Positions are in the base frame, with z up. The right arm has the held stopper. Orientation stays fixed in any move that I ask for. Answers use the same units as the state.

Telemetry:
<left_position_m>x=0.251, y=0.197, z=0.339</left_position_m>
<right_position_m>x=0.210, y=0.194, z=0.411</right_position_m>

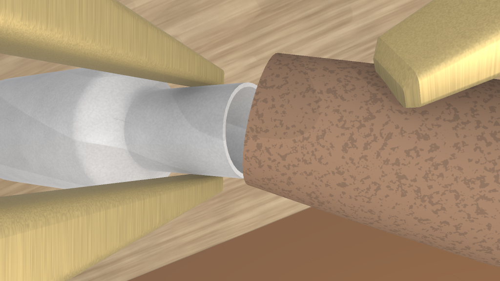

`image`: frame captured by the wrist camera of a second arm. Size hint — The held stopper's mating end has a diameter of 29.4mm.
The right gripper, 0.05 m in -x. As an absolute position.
x=0.160, y=0.194, z=0.411
